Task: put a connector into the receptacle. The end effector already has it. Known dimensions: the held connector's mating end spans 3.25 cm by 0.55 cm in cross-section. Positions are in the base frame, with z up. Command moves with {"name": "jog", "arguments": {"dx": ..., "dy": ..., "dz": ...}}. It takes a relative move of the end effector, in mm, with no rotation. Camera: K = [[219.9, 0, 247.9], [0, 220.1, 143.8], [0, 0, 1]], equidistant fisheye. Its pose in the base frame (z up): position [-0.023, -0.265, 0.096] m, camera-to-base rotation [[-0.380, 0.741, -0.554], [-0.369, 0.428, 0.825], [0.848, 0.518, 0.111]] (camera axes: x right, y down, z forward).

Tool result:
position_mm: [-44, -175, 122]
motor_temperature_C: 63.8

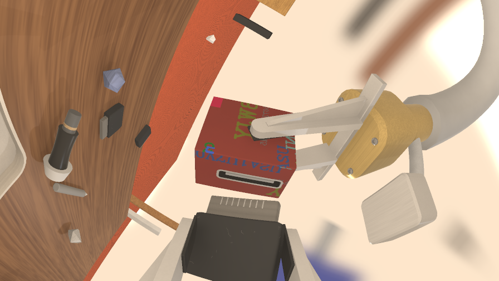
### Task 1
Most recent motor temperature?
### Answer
63.8 C
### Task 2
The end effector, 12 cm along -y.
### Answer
{"name": "jog", "arguments": {"dx": 0, "dy": -120, "dz": 0}}
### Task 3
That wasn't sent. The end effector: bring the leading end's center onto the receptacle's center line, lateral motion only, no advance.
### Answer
{"name": "jog", "arguments": {"dx": 1, "dy": 8, "dz": 4}}
